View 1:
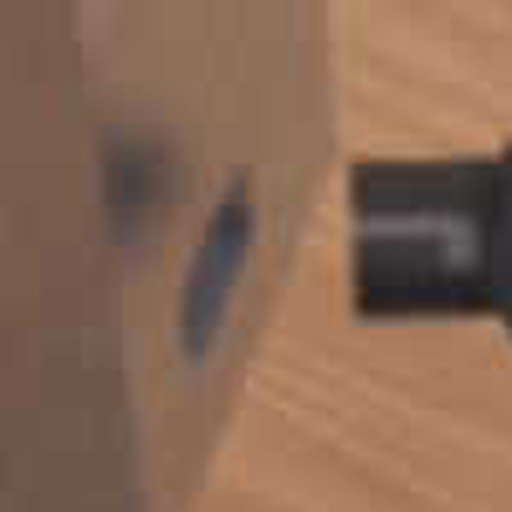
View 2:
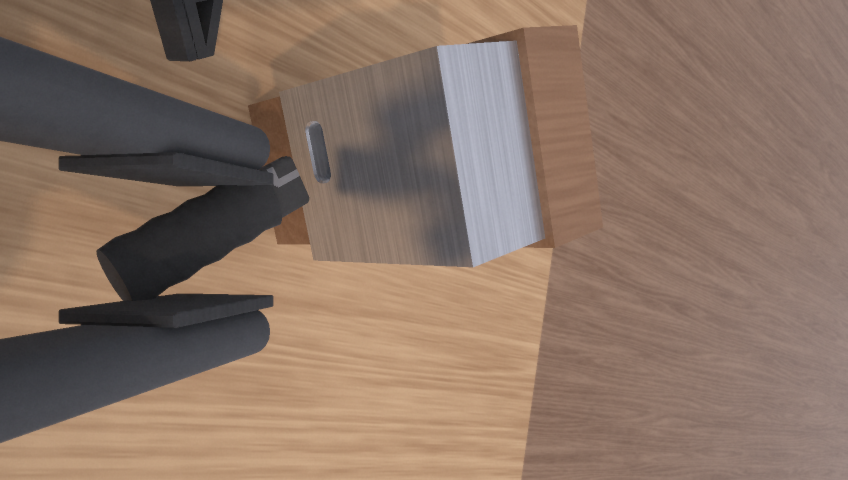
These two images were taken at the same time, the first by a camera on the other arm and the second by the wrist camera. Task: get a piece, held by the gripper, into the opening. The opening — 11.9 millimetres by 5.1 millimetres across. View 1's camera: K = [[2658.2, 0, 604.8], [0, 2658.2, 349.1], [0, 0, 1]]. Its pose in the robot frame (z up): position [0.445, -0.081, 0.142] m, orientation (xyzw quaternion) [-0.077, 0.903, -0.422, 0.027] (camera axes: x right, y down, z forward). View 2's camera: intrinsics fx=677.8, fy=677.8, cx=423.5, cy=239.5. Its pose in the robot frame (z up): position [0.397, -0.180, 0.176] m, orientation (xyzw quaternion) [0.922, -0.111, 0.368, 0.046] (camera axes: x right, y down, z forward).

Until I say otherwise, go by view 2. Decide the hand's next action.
Tilt the piece's tail end 15° up in the image, pivoting on its leading end. Move the piece 4.4 mm up in the image and 1.2 mm toward the camera. Then guide it straight in.
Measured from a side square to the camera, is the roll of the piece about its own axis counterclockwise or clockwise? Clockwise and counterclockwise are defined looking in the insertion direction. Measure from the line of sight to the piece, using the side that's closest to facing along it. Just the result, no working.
clockwise
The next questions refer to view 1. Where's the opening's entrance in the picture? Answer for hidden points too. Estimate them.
[218, 264]
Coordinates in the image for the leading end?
[350, 239]
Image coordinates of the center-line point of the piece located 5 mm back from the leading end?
[447, 237]
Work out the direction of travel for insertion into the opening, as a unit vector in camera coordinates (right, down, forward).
[-0.99, -0.12, 0.11]
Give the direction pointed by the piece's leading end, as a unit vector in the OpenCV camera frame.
[-0.99, 0.03, -0.10]
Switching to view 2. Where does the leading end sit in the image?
[296, 179]
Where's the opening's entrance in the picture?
[318, 152]
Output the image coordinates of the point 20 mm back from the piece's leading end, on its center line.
[214, 224]
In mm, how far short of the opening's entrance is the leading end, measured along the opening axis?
5.7 mm
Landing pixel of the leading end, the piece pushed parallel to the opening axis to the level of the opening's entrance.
[319, 174]
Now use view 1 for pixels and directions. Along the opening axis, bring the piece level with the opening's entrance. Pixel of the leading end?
[242, 227]
